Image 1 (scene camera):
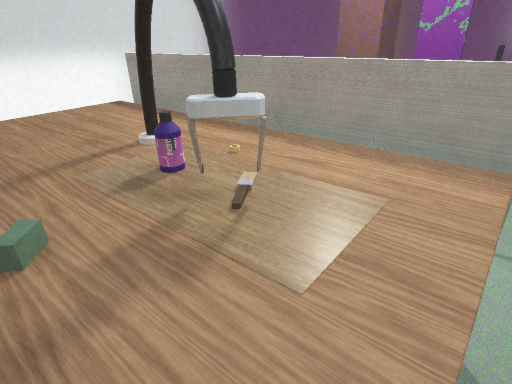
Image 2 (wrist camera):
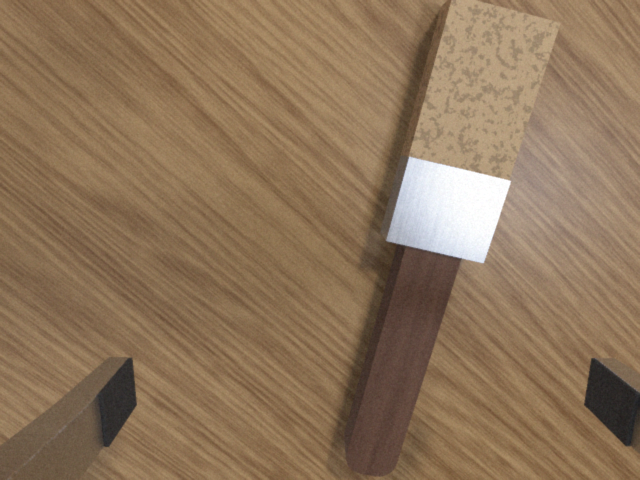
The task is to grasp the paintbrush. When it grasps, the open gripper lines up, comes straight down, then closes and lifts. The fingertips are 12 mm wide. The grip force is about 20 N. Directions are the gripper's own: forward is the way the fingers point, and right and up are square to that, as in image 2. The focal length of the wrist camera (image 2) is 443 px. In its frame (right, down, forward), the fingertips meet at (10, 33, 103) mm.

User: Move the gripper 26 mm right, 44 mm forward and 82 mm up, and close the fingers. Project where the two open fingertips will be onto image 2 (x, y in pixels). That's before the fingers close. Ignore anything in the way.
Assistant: (264, 40) and (626, 44)

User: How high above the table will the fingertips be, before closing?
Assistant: 8 mm

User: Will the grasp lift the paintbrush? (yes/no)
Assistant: yes
